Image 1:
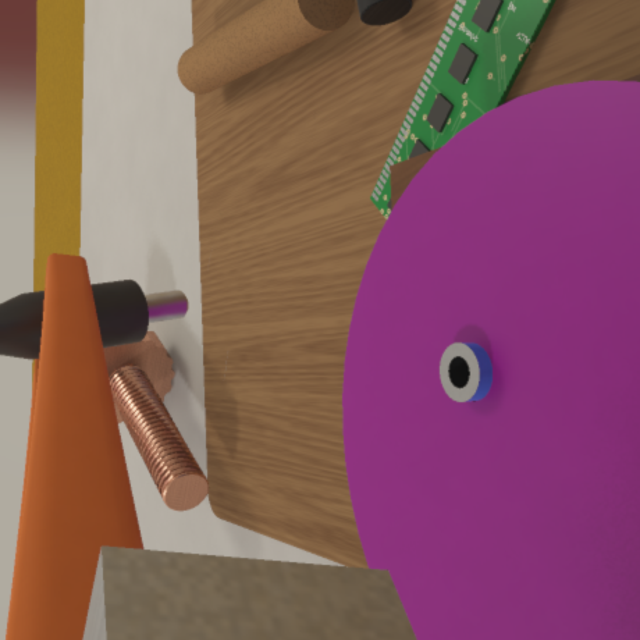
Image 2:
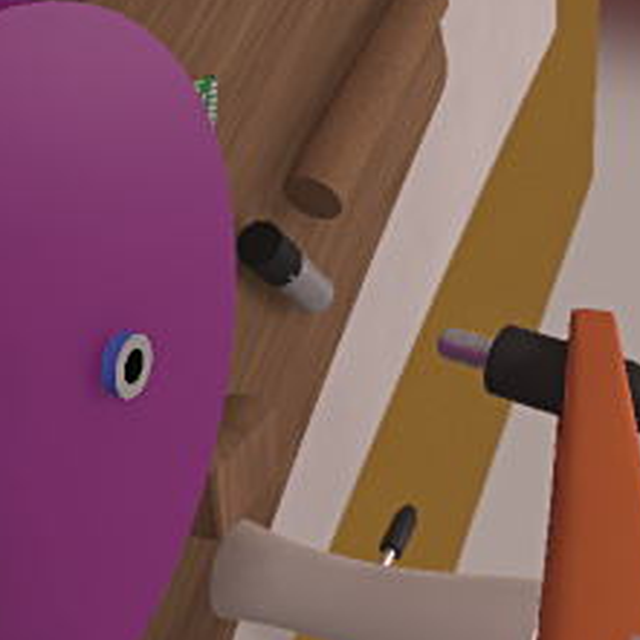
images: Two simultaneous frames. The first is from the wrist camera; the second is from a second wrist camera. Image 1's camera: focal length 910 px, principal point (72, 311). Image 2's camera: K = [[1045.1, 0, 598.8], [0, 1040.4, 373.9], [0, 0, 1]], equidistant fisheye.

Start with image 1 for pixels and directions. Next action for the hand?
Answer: Swing the gripped connector's tail end 7° up in the image and 9° farther from the camera, pivoting on its tip. Shift the gripped connector 13.8 mm down in the image and 22.7 mm closer to the camera. Then slide it straight in.

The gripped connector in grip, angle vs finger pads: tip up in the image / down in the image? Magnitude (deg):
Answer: up, 1°
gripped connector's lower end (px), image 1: (183, 303)
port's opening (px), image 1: (459, 372)
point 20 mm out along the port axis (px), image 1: (361, 375)
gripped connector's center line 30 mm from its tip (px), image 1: (39, 324)
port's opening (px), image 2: (133, 366)
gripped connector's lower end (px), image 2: (443, 341)
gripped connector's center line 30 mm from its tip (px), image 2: (609, 393)
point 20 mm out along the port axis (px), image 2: (240, 393)
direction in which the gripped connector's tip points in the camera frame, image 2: [-0.92, -0.28, 0.29]
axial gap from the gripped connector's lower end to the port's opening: 43.8 mm
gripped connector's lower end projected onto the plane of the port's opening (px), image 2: (214, 291)
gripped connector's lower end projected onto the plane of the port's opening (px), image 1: (382, 302)

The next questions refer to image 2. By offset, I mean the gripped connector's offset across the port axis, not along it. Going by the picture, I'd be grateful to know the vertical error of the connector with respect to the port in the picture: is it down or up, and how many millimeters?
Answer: Up, 15.4 mm
